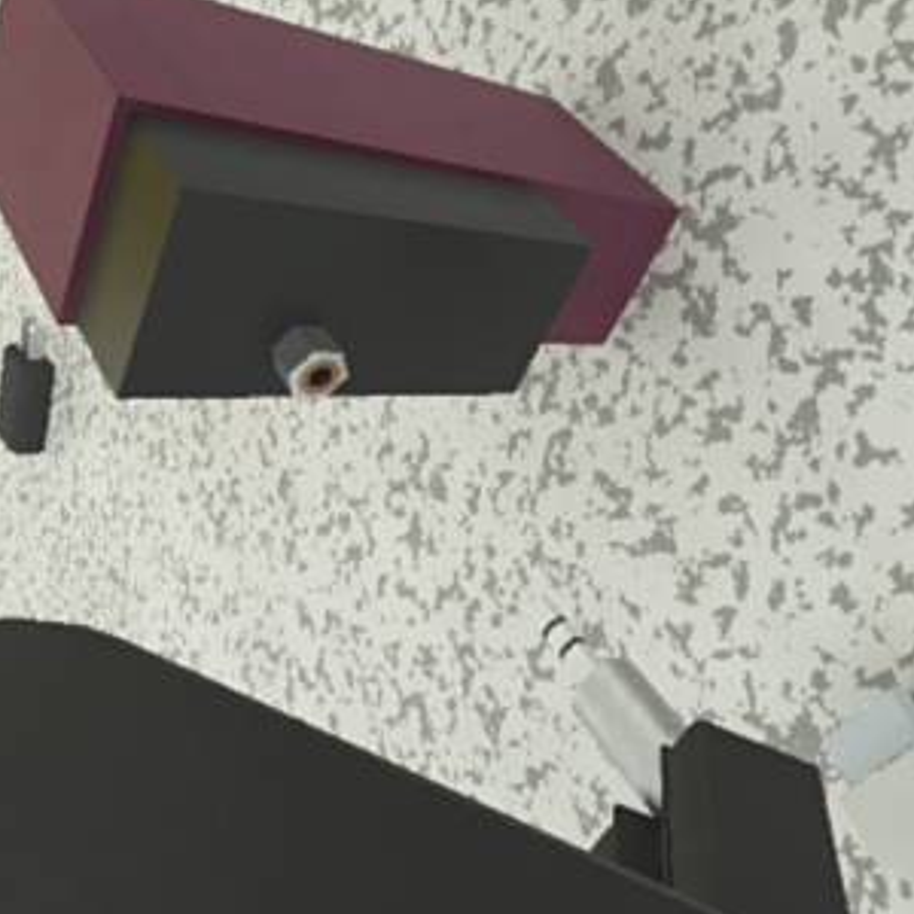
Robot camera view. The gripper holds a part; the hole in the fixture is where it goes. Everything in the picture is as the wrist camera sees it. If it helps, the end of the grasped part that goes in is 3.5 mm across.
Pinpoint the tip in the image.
(535, 603)

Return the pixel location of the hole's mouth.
(320, 377)

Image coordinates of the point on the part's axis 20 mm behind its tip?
(633, 724)

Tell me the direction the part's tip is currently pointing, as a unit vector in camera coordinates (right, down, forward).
[-0.57, -0.56, 0.61]

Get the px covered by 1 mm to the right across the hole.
7.0

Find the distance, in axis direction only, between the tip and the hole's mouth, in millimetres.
49.3 mm

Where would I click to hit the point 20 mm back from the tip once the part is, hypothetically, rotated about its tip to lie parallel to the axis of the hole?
(632, 735)

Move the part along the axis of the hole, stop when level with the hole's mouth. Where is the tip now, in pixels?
(354, 358)

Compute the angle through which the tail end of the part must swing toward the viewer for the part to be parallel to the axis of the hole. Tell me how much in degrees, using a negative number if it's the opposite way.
-7

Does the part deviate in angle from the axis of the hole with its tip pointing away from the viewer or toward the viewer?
Away

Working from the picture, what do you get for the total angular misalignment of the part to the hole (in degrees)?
7 degrees
